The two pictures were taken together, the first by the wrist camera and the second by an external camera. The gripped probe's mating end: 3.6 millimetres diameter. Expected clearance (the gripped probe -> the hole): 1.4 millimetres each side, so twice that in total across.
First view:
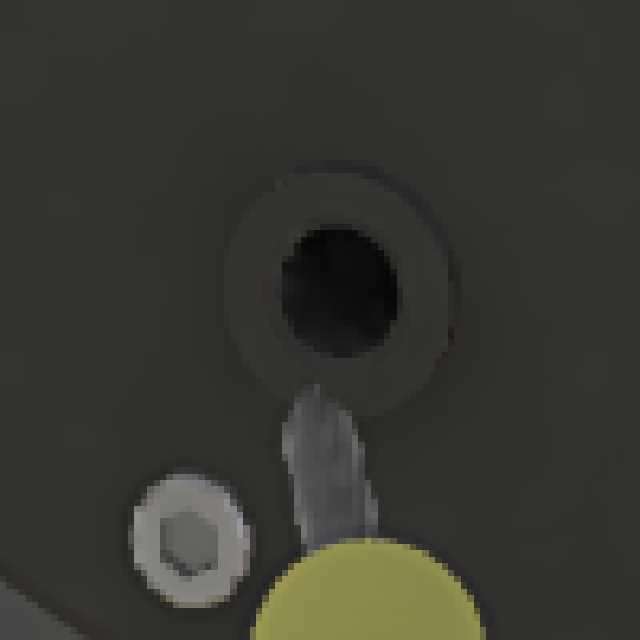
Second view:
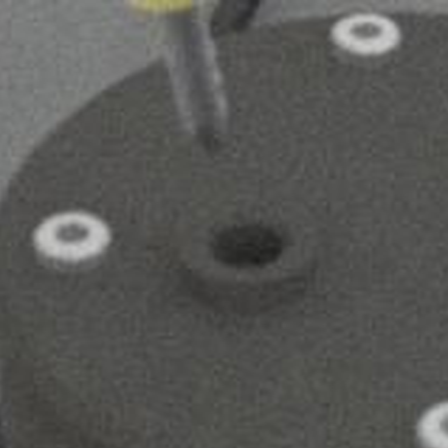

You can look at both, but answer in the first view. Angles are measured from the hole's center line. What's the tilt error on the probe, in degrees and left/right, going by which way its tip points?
15° left
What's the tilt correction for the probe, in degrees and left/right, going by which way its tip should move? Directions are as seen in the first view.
15° right
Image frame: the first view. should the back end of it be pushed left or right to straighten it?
left
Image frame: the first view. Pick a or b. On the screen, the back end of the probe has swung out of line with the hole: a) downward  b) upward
a
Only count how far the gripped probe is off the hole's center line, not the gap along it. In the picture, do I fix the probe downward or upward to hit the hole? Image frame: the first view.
Fix it upward in the picture.
